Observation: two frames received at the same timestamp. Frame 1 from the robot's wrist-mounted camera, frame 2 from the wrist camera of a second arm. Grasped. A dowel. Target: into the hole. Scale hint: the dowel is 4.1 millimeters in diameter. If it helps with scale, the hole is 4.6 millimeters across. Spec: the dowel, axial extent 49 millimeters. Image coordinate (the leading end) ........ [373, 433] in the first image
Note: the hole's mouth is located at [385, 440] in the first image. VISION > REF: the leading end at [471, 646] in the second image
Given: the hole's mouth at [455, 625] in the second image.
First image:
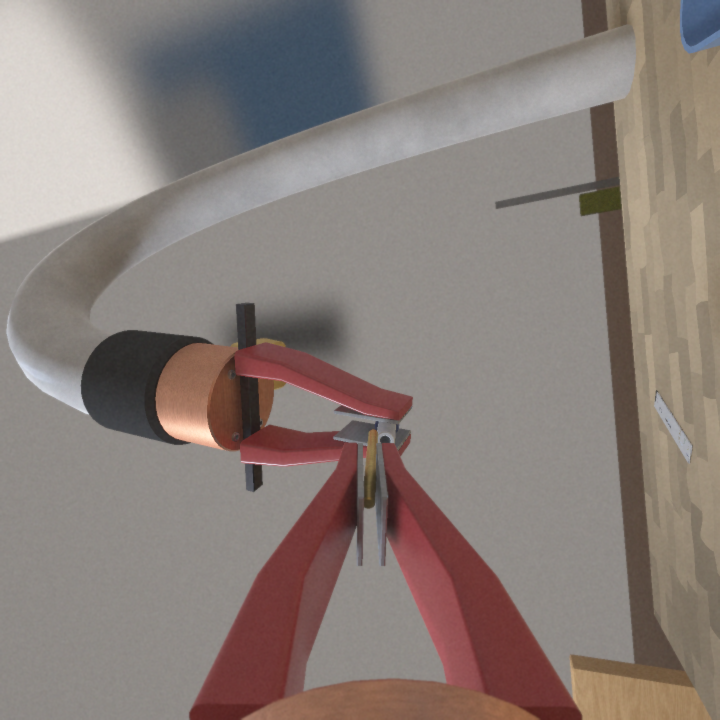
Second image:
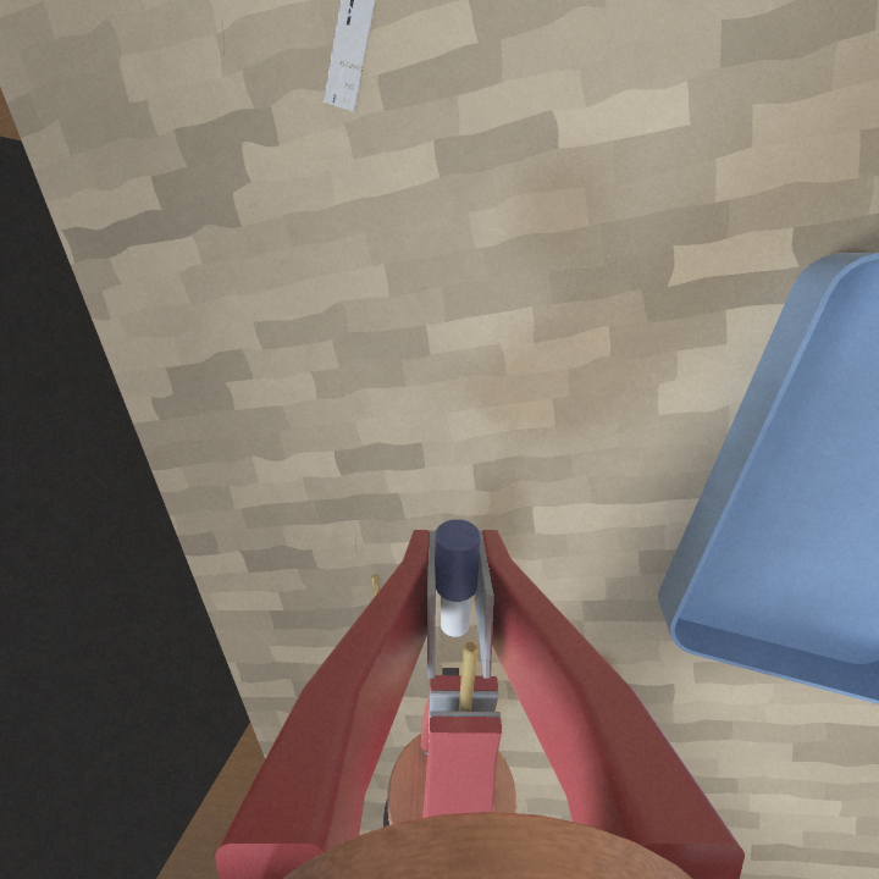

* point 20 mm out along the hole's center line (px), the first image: [382, 463]
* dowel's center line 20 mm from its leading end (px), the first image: [371, 456]
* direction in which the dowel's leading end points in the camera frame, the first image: [0.07, -0.26, 0.96]
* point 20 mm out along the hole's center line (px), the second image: [453, 666]
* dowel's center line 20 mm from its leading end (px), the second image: [467, 684]
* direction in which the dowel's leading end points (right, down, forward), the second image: [0.02, -0.81, -0.58]
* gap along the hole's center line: 3.0 mm
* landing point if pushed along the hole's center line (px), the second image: [471, 640]
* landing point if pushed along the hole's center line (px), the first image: [374, 430]

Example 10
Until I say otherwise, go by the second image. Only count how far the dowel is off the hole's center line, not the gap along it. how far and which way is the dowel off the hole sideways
4.8 mm right

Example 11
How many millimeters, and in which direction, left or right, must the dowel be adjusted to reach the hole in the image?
4.8 mm, left

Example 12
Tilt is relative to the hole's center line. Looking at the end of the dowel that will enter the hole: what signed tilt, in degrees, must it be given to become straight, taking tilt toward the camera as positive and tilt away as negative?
-3°

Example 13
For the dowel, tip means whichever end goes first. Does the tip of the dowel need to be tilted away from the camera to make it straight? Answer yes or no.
yes

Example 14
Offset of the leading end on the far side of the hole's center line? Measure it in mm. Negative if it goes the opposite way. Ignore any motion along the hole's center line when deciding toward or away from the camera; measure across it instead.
-4.5

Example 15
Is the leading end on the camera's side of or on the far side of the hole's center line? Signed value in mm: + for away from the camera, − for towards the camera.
-4.5
